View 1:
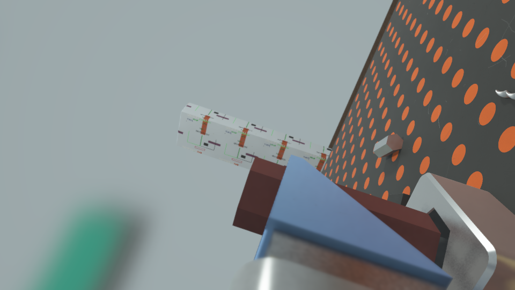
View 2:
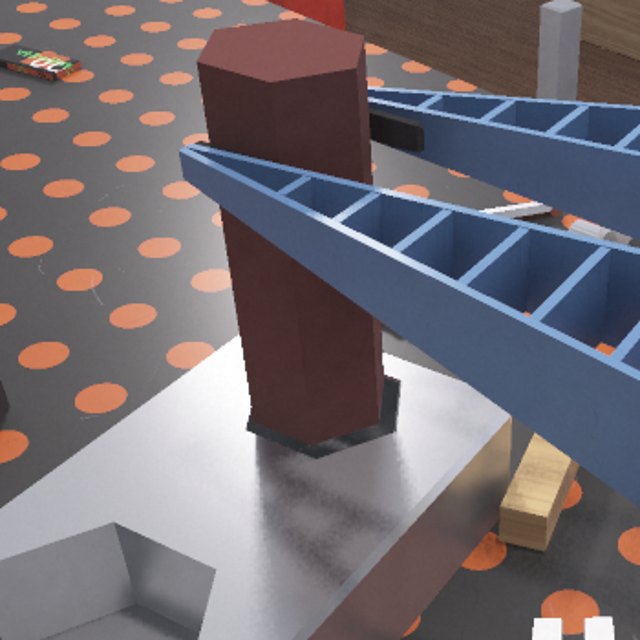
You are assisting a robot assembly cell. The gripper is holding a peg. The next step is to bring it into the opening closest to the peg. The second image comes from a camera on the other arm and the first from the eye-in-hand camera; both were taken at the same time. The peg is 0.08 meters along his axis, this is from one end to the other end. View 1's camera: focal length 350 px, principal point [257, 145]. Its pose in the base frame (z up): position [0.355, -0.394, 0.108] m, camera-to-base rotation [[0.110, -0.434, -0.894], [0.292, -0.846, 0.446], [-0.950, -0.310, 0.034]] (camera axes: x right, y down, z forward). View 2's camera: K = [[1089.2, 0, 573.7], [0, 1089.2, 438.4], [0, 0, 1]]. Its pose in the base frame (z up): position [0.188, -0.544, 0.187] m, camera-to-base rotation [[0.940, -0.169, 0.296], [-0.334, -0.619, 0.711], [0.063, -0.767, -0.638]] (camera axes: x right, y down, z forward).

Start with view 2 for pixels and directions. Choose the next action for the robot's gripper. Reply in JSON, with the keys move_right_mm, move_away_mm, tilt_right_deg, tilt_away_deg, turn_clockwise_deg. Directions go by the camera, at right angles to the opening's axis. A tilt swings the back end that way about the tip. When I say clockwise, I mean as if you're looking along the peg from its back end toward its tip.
{"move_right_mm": 1.1, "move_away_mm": 0.0, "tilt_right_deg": 0, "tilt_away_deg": 0, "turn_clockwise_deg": 0}
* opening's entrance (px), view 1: [423, 250]
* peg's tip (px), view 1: [419, 249]
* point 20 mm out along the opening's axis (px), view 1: [379, 235]
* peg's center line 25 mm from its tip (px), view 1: [364, 230]
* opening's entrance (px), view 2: [326, 404]
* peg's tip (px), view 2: [320, 400]
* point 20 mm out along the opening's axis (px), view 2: [318, 331]
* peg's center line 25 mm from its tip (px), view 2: [310, 307]
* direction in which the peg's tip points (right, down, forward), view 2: [-0.06, 0.77, 0.64]
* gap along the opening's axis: 1.3 mm
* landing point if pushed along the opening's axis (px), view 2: [321, 404]
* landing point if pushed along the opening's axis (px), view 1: [422, 250]
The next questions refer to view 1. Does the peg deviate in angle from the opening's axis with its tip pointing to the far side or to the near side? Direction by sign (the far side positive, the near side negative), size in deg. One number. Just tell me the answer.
0
